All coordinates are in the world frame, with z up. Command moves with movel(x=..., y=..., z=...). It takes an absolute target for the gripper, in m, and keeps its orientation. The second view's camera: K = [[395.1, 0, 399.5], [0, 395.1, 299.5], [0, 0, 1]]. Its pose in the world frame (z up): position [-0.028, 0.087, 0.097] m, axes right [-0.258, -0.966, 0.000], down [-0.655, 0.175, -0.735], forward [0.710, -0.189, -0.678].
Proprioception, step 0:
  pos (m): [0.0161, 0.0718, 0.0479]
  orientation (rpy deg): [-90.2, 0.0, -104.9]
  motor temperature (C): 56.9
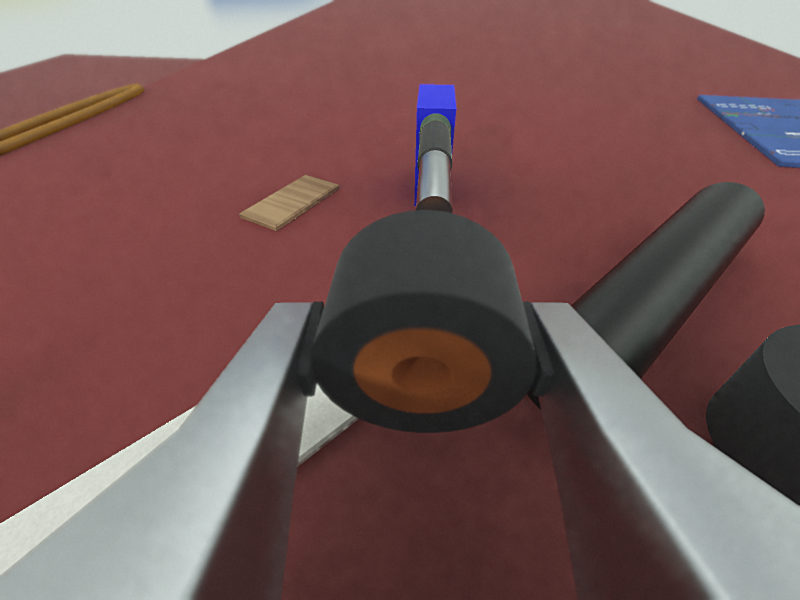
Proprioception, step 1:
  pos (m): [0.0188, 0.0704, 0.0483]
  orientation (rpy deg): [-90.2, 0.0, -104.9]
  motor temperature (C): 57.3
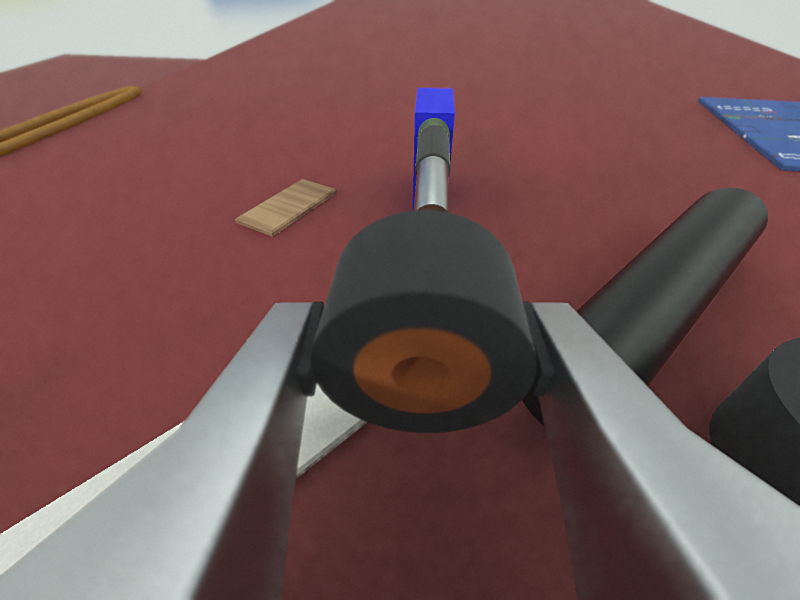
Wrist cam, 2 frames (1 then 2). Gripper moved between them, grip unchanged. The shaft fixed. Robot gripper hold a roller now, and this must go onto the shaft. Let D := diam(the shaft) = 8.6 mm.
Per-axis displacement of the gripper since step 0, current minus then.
[0.0027, -0.0014, 0.0004]
